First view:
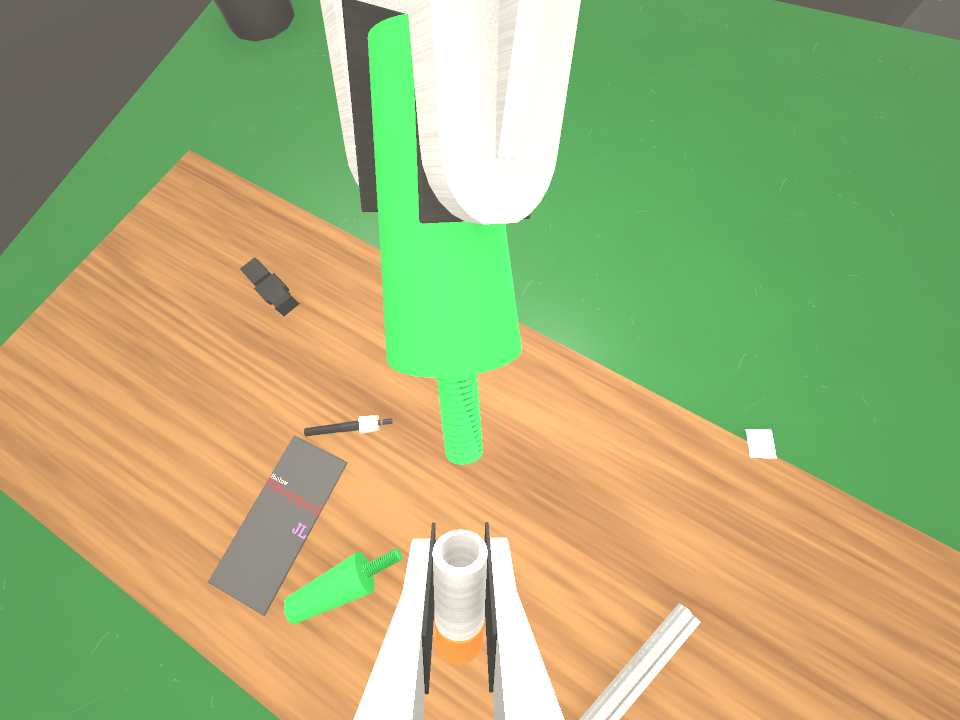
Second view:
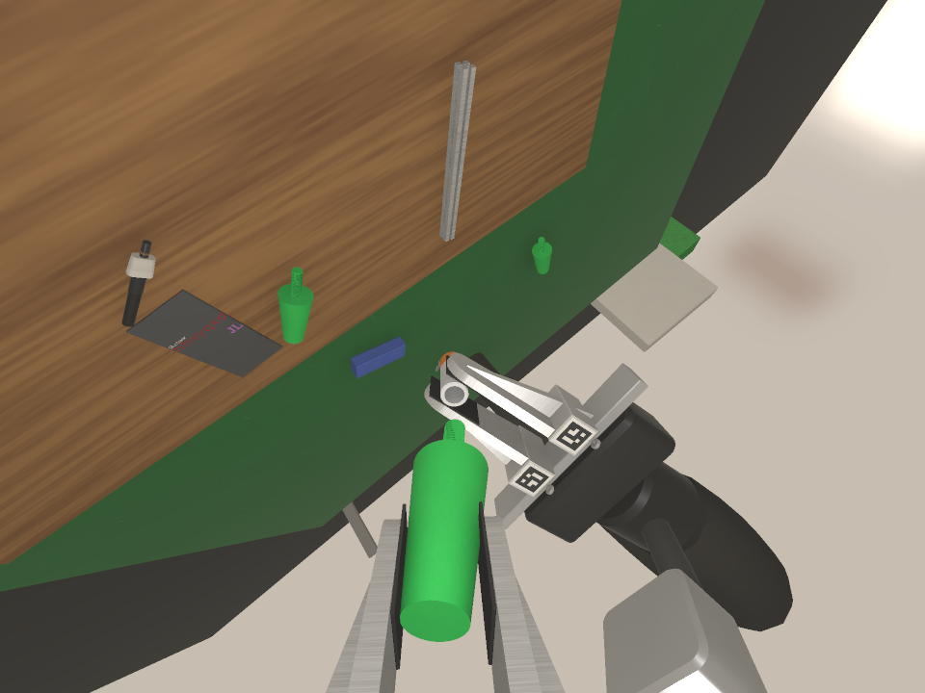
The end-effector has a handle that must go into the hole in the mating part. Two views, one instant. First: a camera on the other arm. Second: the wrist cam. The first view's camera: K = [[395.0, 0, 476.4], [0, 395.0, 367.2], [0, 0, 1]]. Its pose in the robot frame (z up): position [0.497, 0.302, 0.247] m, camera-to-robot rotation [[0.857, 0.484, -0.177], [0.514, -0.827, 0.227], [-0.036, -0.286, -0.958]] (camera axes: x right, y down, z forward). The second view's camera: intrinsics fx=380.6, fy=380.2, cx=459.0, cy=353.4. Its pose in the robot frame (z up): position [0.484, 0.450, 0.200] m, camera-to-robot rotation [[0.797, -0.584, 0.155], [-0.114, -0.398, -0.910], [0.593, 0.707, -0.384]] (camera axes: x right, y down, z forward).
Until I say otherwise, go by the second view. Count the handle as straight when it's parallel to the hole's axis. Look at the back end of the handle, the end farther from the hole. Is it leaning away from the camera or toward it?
Away
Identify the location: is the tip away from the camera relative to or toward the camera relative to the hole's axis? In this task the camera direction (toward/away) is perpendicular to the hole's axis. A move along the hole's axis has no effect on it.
Toward
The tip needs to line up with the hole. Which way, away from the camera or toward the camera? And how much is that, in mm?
1.4 mm away
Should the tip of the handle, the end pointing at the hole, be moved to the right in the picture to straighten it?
No
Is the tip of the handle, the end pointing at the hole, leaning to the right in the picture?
Yes
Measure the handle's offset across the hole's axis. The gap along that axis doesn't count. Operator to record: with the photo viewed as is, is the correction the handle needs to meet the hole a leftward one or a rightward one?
Rightward
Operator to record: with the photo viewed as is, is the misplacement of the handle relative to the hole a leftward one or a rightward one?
Leftward
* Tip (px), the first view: (464, 454)
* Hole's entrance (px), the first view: (460, 550)
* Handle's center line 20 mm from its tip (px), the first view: (455, 365)
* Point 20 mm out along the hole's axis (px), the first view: (460, 484)
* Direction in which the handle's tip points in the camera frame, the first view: [0.07, 0.92, 0.38]
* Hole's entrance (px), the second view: (454, 394)
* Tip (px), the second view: (455, 426)
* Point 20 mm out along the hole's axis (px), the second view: (456, 419)
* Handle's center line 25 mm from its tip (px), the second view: (450, 473)
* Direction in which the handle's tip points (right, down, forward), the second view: [0.05, -0.44, 0.89]
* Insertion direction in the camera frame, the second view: [-0.05, -0.41, 0.91]
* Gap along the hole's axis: 26.9 mm
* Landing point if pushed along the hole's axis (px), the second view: (452, 392)
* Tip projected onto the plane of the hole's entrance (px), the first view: (463, 545)
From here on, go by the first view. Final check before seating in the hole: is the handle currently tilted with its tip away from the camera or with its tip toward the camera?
It is tilted with its tip 3° toward the camera.
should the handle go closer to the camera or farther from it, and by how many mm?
closer to the camera, 1.4 mm
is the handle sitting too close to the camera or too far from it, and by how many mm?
too far from the camera, 1.4 mm
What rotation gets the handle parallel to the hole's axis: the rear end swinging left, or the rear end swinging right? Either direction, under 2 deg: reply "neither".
Right
